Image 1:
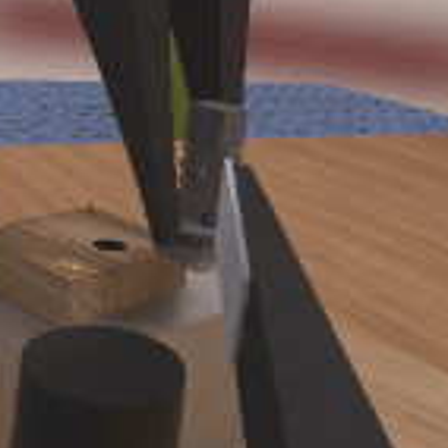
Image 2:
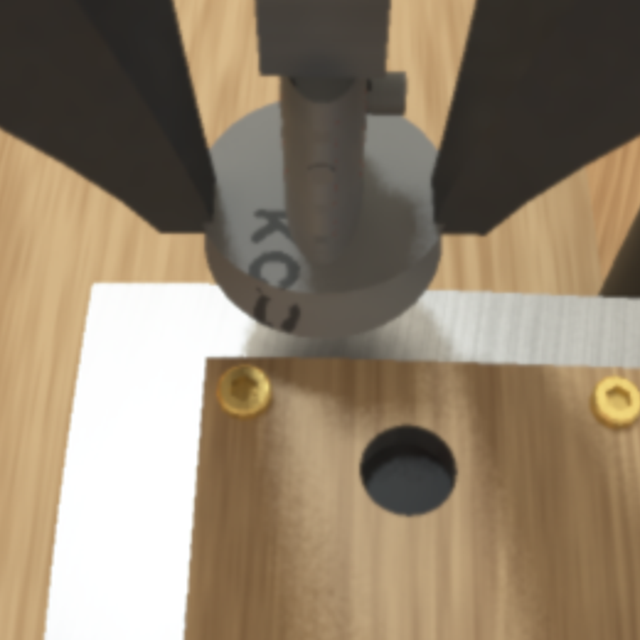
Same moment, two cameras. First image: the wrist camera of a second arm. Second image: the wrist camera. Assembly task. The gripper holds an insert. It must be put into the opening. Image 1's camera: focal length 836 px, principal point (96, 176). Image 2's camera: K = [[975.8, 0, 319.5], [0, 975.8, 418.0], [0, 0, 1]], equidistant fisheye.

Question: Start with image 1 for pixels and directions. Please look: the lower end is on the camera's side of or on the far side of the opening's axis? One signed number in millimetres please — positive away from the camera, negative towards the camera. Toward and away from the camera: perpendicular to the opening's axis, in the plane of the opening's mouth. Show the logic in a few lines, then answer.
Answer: Image 1: lower end at (196, 266), opening at (109, 245)
Image 2: lower end at (323, 261), opening at (408, 469)
Let g be the gap along the axis, d the offset away from image 1's camera, and s the offset to the right in image 1
s ≈ 29.6 mm
In image 1 it looks -3.9 mm out along the axis: 0.94 g + 0.34 d - 0.02 s = -3.9
In image 2 it looks 24.4 mm out along the axis: 0.38 g - 0.73 d + 0.57 s = 24.4
Solving: g = 0.2 mm, d = -10.2 mm
Final answer: -10.2
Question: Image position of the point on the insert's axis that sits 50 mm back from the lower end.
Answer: (217, 118)
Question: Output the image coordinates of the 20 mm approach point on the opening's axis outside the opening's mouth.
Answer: (115, 189)
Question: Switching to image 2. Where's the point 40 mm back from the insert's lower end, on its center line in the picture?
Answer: (324, 40)
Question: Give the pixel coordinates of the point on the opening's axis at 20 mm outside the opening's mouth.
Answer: (424, 397)
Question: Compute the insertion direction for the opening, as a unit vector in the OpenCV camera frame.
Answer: [0.00, 0.41, 0.91]
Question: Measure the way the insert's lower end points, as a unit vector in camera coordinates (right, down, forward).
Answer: [0.00, 0.42, 0.91]
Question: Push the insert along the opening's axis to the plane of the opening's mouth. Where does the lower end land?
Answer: (323, 262)
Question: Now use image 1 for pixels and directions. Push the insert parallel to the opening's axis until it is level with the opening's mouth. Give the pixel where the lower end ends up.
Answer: (196, 266)
